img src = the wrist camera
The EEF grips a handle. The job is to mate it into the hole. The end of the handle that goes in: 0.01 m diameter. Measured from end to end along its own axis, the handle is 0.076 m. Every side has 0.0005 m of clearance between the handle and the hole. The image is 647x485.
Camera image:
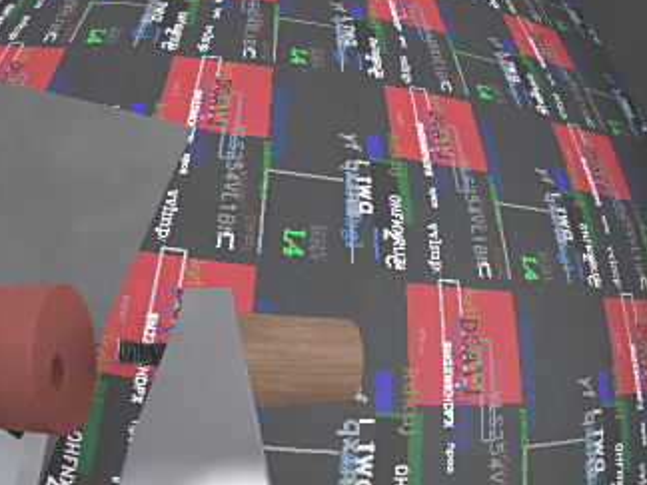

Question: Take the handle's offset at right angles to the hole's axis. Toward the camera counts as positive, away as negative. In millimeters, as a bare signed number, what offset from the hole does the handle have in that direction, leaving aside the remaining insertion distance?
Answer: -7.7
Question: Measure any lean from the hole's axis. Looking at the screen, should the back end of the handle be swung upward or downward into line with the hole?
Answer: upward
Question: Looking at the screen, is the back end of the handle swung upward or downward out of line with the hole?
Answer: downward
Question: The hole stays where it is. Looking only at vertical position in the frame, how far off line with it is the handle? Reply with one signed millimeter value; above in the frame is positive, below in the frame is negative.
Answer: +7.3 mm
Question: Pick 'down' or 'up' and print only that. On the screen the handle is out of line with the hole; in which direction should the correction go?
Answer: down
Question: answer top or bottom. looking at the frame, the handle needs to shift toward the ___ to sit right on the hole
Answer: bottom
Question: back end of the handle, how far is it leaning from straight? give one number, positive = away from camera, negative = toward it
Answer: +15.4°
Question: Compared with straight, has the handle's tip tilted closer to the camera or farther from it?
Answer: Closer to the camera.
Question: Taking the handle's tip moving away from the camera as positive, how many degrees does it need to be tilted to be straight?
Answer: 15.4°
